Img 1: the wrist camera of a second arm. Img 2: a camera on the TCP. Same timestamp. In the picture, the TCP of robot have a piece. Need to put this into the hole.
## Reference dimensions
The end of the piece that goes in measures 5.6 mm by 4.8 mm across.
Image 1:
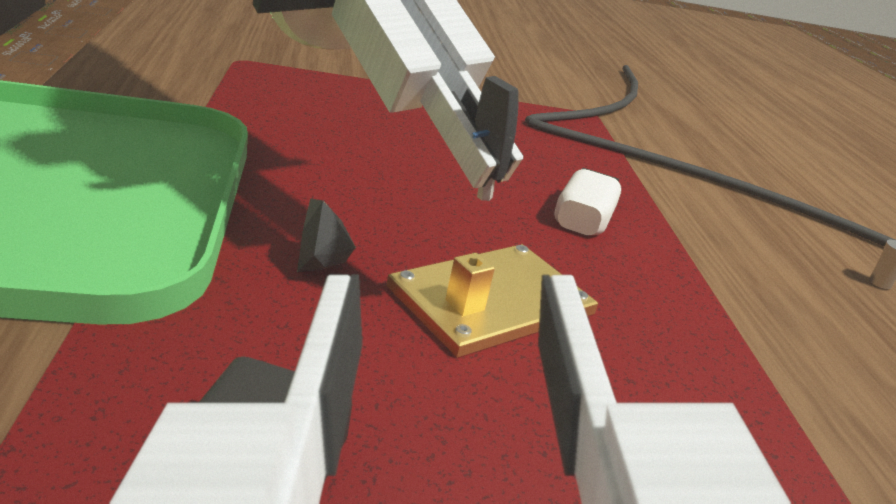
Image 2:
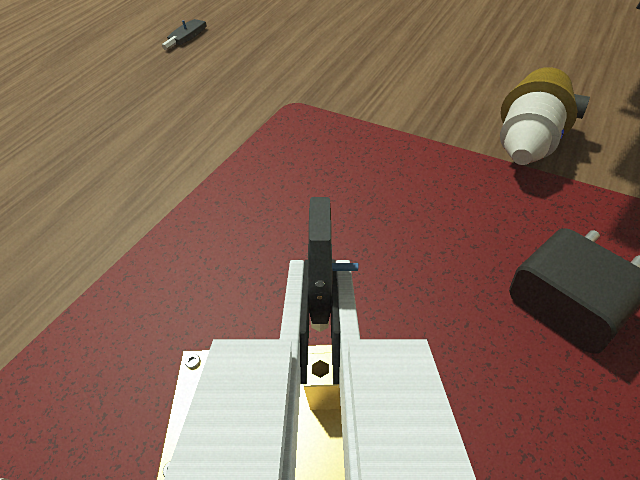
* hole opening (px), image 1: x=474, y=262
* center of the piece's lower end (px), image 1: x=484, y=197
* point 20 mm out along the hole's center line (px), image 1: x=485, y=216
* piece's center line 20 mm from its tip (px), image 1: x=492, y=147
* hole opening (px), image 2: x=320, y=368
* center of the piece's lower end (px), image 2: x=319, y=323
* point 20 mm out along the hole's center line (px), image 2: x=314, y=338
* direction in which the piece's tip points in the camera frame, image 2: [0.00, 0.65, 0.76]
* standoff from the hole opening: 2.82 cm
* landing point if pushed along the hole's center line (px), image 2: x=327, y=368
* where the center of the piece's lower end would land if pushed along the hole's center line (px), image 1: x=469, y=263

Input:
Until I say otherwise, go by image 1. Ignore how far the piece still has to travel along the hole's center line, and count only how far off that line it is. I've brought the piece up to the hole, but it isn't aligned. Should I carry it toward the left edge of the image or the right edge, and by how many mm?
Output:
The right edge, 1.7 mm

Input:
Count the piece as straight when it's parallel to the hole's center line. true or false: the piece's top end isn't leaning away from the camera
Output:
true

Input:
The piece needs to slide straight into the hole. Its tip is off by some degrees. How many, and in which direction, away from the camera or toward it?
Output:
3.8 degrees, away from the camera.

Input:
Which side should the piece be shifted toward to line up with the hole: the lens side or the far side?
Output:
the far side

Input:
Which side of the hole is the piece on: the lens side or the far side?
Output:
the lens side

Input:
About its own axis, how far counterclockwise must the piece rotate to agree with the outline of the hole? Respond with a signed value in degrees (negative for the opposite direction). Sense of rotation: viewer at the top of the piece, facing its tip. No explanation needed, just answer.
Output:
0.0

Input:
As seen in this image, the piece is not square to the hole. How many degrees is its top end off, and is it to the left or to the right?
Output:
3.6 degrees, to the left

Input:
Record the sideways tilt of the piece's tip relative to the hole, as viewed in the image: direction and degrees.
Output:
Right, 3.6°
